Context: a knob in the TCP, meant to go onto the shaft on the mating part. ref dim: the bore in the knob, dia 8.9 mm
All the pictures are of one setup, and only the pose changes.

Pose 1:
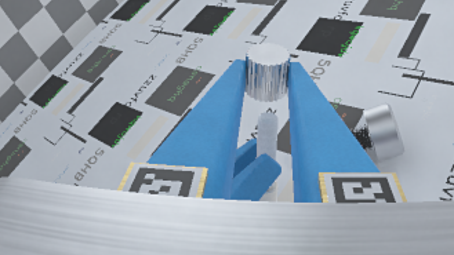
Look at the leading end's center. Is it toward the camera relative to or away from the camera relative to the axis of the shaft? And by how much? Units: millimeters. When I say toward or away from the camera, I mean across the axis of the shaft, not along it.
Away, 0.9 mm

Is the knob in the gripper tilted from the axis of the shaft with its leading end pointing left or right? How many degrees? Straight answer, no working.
Left, 1 deg
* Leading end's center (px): [266, 89]
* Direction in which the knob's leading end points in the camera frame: [-0.07, 0.87, 0.49]

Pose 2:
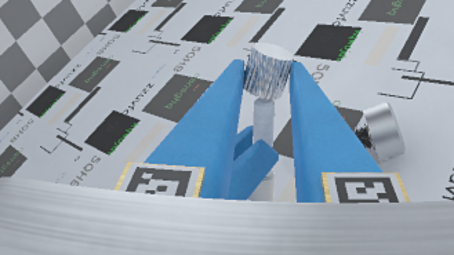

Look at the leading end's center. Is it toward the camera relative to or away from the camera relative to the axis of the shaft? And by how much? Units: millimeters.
Away, 1.1 mm

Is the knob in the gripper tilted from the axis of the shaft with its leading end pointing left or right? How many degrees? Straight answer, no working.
Left, 15 deg
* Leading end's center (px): [261, 89]
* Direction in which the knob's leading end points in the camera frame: [-0.30, 0.91, 0.29]

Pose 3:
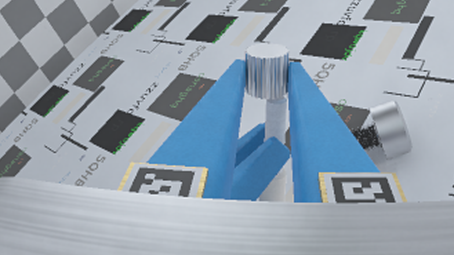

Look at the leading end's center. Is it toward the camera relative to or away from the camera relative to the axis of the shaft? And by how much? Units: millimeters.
Toward, 0.2 mm

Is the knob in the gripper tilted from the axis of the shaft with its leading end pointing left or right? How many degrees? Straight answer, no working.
Right, 2 deg
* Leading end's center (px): [267, 90]
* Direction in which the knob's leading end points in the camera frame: [-0.01, 0.94, 0.33]

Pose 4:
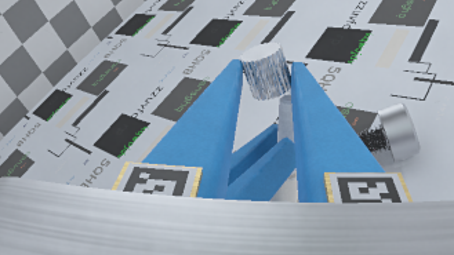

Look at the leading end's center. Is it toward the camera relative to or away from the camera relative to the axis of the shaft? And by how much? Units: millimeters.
Away, 0.4 mm

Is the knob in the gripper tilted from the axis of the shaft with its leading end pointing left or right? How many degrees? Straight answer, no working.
Right, 20 deg
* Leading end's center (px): [272, 89]
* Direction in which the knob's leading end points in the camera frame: [0.29, 0.90, 0.33]
